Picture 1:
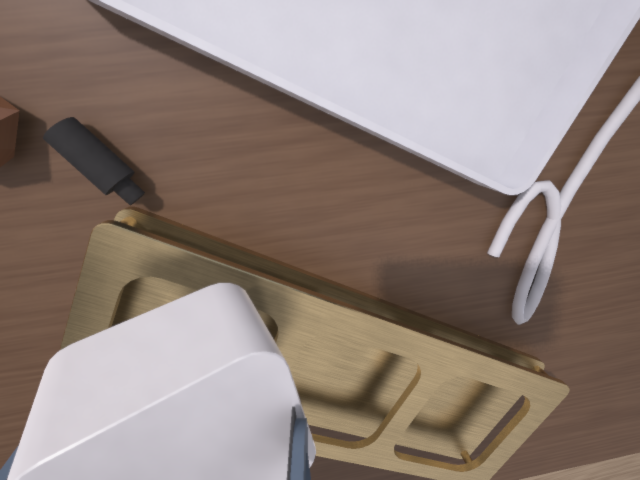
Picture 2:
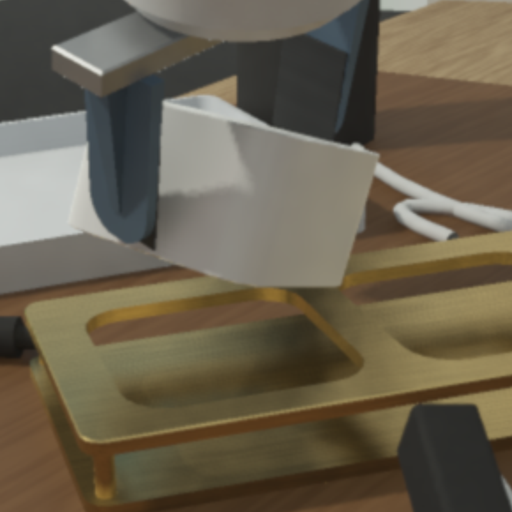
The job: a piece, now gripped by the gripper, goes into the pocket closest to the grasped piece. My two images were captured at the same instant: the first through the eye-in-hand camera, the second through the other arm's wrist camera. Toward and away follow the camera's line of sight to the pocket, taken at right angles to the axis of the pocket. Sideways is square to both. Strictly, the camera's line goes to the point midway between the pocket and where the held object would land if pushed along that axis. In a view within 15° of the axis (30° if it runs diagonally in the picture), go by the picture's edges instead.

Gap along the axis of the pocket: 2.04 cm
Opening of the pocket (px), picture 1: (187, 356)

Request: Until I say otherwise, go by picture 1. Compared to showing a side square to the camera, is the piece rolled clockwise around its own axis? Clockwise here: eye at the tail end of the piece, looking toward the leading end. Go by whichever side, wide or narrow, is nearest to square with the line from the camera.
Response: No
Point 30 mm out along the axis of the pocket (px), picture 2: (214, 232)
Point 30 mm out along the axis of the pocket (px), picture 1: (162, 423)
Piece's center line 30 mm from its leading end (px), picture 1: (197, 459)
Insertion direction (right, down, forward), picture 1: [-0.13, -0.37, 0.92]
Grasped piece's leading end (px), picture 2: (205, 254)
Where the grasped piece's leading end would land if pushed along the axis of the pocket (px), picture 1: (197, 337)

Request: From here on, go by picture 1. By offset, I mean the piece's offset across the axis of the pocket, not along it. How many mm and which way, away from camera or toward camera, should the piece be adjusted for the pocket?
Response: 10.3 mm away from the camera.

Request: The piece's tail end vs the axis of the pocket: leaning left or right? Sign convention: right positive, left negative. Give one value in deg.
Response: 20

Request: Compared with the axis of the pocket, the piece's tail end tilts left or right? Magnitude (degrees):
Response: Right, 20°
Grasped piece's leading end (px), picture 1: (183, 376)
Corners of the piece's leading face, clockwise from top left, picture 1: (26, 362), (239, 272), (281, 386), (130, 473)
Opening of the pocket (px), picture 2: (217, 341)
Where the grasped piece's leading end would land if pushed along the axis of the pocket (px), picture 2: (207, 326)

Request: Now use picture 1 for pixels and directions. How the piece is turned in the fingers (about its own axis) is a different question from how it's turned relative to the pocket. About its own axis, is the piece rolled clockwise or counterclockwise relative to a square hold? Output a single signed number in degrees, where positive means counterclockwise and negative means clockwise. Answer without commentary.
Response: 10

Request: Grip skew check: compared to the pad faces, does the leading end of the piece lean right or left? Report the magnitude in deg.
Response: Left, 29°
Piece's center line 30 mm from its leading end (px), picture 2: (236, 140)

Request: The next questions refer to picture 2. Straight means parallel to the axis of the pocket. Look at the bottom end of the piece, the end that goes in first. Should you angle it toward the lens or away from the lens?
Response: away

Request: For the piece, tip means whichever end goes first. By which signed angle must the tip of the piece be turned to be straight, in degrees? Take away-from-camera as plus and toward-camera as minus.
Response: +13°
